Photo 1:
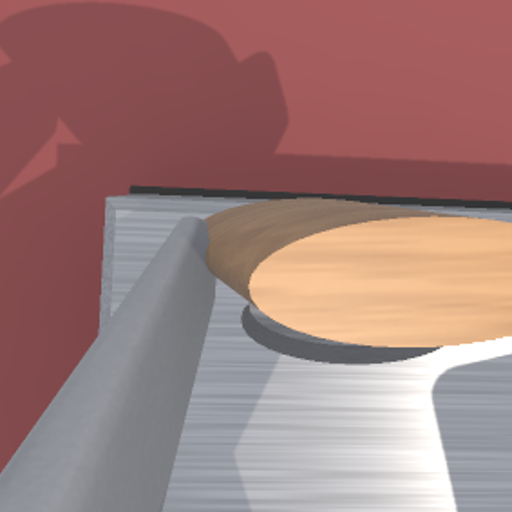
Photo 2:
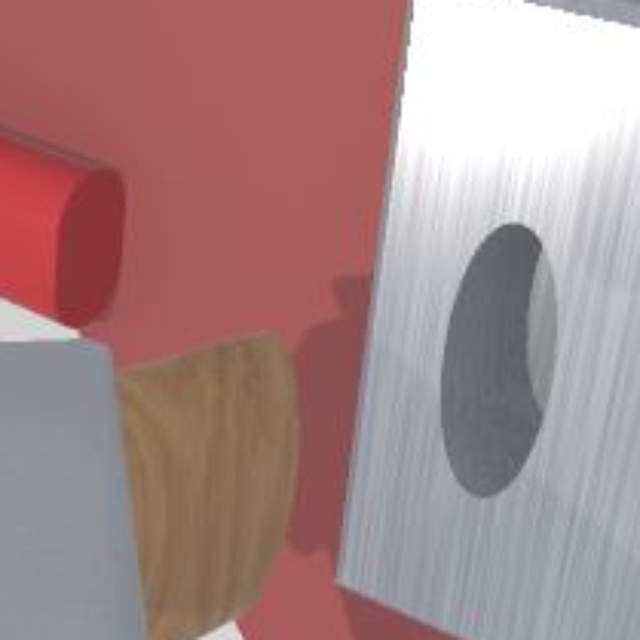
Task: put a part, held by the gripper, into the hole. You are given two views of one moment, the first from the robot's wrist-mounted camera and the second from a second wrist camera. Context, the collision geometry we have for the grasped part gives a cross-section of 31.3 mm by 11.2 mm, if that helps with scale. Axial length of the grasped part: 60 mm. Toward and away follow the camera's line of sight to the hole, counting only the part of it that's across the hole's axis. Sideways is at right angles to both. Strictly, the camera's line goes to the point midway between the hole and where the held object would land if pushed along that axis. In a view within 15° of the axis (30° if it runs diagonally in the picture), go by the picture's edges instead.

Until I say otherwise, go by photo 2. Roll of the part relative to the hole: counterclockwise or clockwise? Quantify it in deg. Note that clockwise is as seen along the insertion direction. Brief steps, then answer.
Across its tip, its midline runs from (226, 613) to (269, 336)
Matched to the hole, that would run from (221, 610) to (275, 338)
So it's rolled about 3° counterclockwise
Answer: counterclockwise, 3°
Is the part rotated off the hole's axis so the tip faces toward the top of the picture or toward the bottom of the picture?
down
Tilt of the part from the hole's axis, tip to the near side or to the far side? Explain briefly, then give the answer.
Tip at (247, 478)
10 mm back along its center line: (191, 501)
If it were straight, that would be at (189, 517)
The difference has a component of 10.4 px to the near side
At about 7.25 px/mm, that's 10.4 / 7.25 = 1.4 mm
Its back end leans asin(1.4 / 10) = 8° that way, so its tip points to the far side
Answer: far side
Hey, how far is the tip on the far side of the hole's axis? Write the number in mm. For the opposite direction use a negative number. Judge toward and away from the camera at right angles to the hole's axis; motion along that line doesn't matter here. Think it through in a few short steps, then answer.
Tip at (247, 478), hole at (496, 366)
Gap along the axis ≈ 27.8 mm
Pushed straight in, it lands at (384, 385)
Its miss has a component of 103.3 px to the far side
Scale that way ≈ 7.34 px/mm
Offset = 103.3 / 7.34 = 14.1 mm
Answer: +14.1
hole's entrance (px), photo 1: (351, 321)
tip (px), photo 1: (306, 241)
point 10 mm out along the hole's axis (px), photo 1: (353, 328)
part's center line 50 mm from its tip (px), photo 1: (403, 272)
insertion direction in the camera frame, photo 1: [-0.15, 0.02, 0.99]
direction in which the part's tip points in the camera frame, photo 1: [-0.33, 0.01, 0.94]
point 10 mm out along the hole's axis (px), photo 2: (453, 397)
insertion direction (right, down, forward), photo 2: [0.57, -0.35, 0.74]
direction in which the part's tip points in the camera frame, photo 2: [0.54, -0.18, 0.82]
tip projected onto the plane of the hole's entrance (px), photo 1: (308, 232)
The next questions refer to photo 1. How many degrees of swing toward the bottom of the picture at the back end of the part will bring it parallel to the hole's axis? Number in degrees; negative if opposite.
-1
